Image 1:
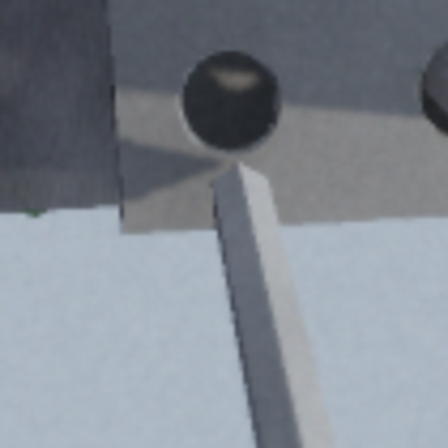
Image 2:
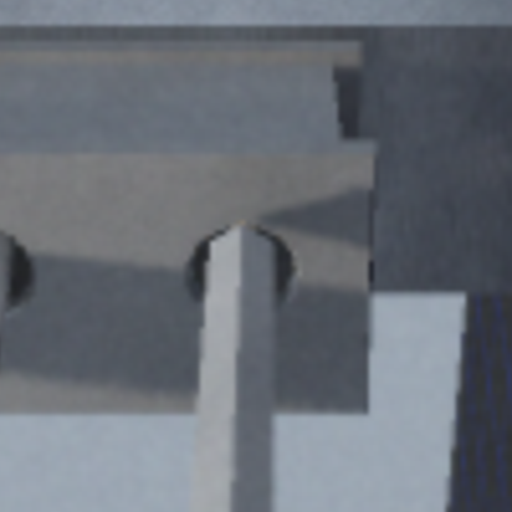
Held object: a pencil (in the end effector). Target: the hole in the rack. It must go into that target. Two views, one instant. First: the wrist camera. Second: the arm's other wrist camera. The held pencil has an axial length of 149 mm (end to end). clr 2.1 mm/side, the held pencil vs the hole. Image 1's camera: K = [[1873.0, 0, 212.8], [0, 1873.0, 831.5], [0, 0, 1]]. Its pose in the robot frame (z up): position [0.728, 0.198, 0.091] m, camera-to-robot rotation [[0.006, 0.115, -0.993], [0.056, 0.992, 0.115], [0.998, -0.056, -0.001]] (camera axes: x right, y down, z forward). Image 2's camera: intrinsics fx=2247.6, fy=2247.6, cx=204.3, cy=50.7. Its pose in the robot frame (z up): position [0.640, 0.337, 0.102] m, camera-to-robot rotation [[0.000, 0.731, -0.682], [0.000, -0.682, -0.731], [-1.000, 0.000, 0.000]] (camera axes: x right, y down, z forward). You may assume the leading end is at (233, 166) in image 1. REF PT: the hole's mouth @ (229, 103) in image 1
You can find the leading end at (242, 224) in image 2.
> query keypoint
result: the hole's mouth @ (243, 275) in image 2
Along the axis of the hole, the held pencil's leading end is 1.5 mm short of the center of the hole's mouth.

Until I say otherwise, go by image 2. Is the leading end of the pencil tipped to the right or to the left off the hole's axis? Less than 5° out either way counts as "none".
none

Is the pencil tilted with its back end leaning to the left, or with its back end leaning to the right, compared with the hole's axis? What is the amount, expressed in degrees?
Left, 1°

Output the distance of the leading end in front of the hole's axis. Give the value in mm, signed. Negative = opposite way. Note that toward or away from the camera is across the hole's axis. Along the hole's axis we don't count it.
7.3

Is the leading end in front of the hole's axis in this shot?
Yes
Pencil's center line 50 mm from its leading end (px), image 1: (268, 324)

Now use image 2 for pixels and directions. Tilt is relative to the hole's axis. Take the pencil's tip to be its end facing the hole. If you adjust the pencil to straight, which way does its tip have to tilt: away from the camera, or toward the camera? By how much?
Toward the camera, 9 degrees

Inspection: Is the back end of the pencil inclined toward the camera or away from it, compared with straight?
The back end is inclined 9° toward the camera.
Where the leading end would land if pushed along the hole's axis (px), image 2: (242, 218)
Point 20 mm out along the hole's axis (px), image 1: (235, 127)
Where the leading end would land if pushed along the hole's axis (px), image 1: (233, 164)
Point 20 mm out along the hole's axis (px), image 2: (246, 372)

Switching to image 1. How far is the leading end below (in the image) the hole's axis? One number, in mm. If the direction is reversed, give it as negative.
7.3
